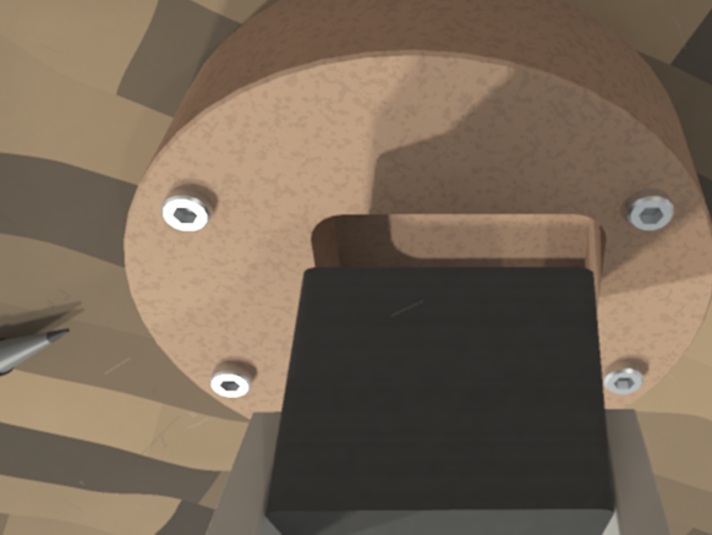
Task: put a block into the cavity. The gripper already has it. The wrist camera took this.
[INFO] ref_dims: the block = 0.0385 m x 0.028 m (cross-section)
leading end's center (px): (451,310)
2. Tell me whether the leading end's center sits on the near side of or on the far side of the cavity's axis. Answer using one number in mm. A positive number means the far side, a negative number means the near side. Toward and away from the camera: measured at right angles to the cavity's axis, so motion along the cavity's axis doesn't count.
-8.3
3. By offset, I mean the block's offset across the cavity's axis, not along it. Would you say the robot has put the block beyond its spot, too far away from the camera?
No
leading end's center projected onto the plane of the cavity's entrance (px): (454,256)
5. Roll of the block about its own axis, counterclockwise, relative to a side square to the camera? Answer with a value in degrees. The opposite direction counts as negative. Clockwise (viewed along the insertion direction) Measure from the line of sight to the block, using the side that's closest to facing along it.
2
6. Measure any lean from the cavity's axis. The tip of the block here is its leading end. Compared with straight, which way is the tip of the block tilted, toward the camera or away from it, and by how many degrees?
Toward the camera, 17°
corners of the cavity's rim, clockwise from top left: (306,214), (609,214), (591,360), (329,361)
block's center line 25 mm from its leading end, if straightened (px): (444,481)
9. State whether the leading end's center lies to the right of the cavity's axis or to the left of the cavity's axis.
left
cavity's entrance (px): (460,292)
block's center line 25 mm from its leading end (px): (444,505)
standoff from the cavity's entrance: 10.4 mm
